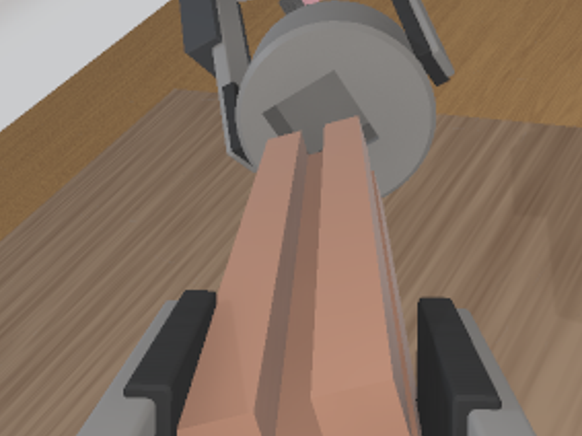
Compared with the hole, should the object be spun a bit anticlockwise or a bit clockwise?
anticlockwise

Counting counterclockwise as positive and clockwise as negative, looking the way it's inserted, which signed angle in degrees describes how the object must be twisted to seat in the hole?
17°

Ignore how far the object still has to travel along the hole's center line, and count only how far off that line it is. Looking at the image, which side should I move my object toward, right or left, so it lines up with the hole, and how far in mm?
Left, 2 mm

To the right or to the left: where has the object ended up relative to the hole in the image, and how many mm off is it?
To the right, 2 mm

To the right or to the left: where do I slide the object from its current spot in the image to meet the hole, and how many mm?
To the left, 2 mm

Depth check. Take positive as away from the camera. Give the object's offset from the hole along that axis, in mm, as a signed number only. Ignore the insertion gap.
+3

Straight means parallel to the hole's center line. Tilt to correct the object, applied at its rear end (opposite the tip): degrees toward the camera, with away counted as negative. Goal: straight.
-6°

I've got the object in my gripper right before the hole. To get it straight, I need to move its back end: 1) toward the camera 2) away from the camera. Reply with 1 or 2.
2

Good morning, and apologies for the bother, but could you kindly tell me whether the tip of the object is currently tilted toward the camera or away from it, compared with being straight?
Away

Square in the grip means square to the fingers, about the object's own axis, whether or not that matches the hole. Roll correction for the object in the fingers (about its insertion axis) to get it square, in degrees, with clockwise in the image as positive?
17°

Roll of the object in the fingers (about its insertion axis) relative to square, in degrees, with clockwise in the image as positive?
-17°
